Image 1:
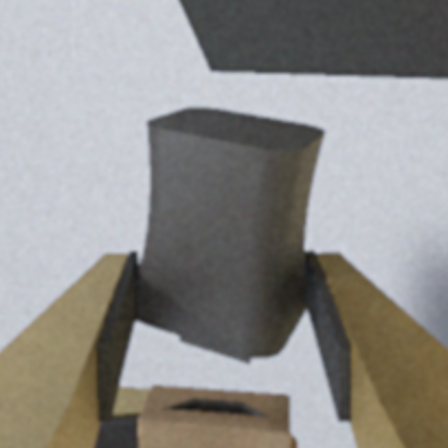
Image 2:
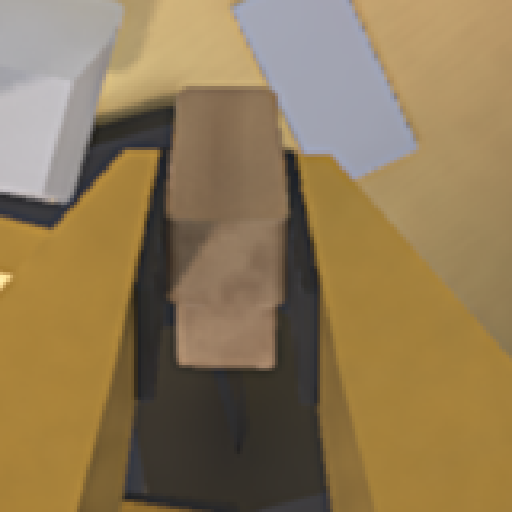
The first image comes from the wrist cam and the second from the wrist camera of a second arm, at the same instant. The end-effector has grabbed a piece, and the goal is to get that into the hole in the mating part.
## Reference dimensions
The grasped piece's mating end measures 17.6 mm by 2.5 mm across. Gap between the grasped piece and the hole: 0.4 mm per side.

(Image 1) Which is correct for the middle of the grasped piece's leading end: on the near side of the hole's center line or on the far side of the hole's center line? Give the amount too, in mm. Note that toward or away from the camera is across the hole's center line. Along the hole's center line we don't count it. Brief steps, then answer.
Image 1: tip at (215, 350), hole at (216, 406)
Image 2: tip at (229, 356), hole at (227, 285)
Let g be the gap along the axis, d the offset away from image 1's camera, and s the offset to the right in image 1
s ≈ 0.1 mm
In image 1 it looks 10.8 mm out along the axis: 0.82 g + 0.57 d = 10.8
In image 2 it looks 0.4 mm across the axis (right is positive): 0.99 d + 0.13 s = 0.4
Solving: g = 12.9 mm, d = 0.4 mm
Answer: 0.4 mm to the far side
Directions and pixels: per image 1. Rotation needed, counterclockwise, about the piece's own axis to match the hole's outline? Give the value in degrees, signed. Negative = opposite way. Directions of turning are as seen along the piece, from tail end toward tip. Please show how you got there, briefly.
Across its tip, its midline runs from (183, 340) to (249, 361)
Matched to the hole, that would run from (180, 344) to (251, 356)
So it's rolled about 15° clockwise
Answer: 15
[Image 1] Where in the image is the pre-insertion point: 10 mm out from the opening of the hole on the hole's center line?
(215, 364)
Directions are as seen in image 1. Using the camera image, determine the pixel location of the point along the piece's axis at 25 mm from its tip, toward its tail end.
(226, 242)
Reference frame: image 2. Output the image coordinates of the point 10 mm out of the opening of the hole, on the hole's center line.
(226, 340)
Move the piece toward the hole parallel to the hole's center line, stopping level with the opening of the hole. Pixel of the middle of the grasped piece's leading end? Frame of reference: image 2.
(229, 285)
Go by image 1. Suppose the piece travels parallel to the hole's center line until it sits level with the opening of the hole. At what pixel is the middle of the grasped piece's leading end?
(216, 405)
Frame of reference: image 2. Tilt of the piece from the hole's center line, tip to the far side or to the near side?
Near side
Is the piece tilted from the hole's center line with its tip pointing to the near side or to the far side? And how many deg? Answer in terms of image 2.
6 degrees to the near side
